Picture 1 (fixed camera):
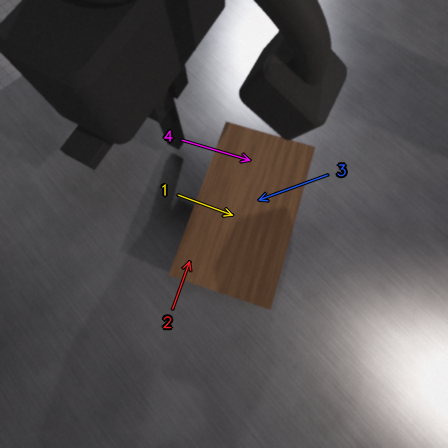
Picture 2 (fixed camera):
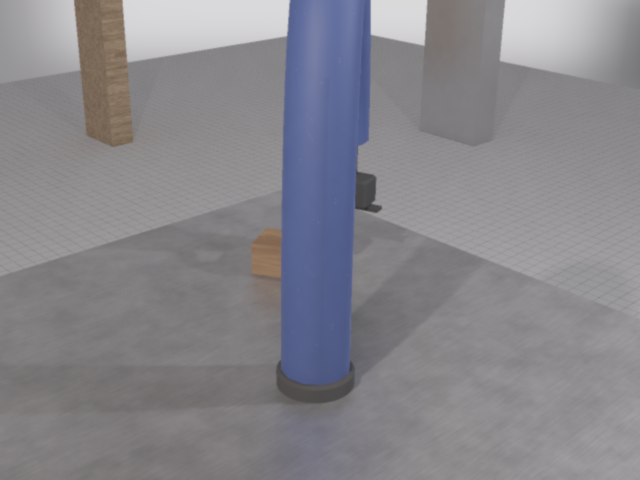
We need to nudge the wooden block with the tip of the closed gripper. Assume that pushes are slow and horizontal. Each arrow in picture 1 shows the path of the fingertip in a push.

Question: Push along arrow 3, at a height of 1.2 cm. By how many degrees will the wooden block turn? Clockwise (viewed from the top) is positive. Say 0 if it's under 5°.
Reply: -21
